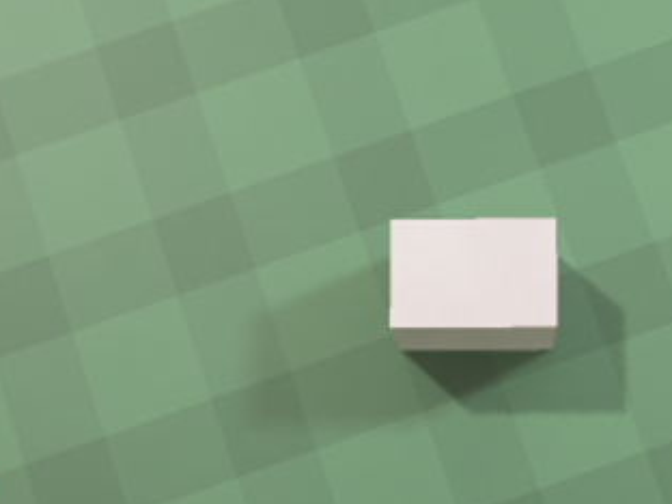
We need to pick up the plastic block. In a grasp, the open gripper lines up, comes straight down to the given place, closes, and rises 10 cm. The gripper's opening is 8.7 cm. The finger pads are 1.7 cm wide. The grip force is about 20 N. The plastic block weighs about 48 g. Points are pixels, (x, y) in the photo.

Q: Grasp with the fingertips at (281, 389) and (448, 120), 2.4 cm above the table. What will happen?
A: A finger catches its edge, and pushes it aside.
